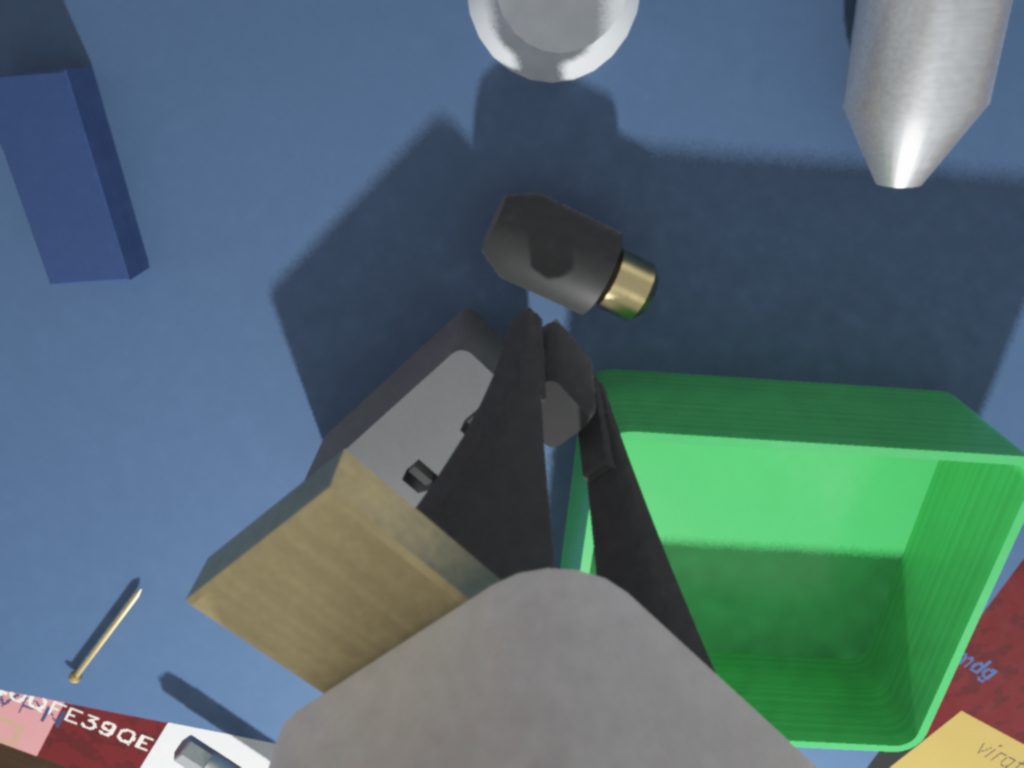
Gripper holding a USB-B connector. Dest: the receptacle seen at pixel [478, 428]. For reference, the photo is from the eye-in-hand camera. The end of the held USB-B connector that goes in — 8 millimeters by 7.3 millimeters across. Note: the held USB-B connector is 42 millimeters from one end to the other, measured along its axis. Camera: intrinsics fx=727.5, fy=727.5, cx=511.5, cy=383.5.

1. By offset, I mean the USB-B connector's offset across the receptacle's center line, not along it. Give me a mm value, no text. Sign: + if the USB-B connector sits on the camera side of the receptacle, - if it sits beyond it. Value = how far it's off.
24.5

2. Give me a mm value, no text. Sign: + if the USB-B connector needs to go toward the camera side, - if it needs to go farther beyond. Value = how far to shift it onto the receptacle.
-24.5

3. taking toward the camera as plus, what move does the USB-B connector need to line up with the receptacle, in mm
-24.5 mm

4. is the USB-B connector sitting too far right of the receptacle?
yes

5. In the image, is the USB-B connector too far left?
No

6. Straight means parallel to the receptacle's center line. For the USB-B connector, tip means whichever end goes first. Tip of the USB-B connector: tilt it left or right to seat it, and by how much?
Left by 4°

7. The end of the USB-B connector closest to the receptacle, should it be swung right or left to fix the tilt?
It should be swung left.

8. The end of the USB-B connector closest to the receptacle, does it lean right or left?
It leans right.

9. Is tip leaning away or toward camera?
away

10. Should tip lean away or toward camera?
toward

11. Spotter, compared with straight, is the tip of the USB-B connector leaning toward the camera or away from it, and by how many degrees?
Away from the camera, 3°
